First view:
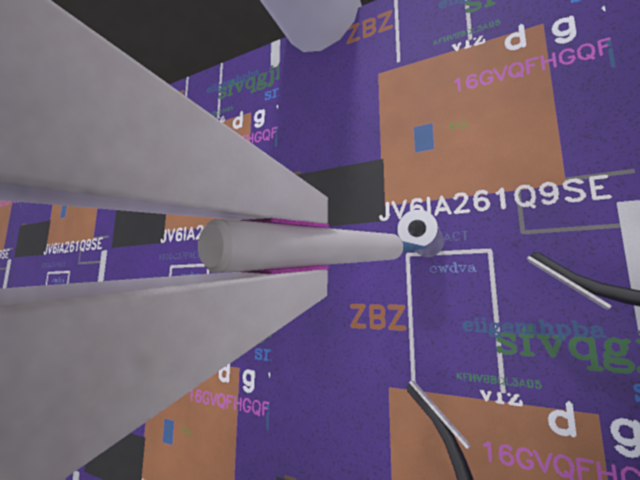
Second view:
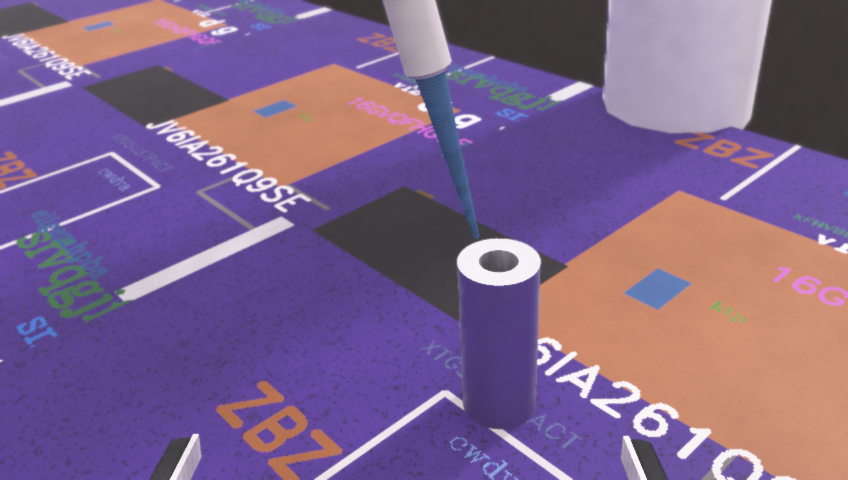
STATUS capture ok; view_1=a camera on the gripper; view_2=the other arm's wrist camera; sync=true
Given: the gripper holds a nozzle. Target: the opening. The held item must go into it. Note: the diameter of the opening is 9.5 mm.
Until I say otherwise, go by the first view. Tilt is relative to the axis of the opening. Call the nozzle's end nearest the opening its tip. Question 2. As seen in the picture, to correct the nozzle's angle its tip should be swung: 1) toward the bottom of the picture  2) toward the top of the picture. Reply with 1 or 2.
1

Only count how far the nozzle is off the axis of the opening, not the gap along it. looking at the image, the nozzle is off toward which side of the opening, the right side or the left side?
the right side

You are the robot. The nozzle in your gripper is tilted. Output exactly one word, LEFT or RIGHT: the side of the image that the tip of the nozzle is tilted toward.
RIGHT

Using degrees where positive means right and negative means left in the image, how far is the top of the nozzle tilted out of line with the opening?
-11°

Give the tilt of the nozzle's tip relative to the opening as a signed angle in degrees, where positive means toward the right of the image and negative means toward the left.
+11°

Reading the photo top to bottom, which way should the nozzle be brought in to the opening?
Toward the top

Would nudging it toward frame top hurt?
No
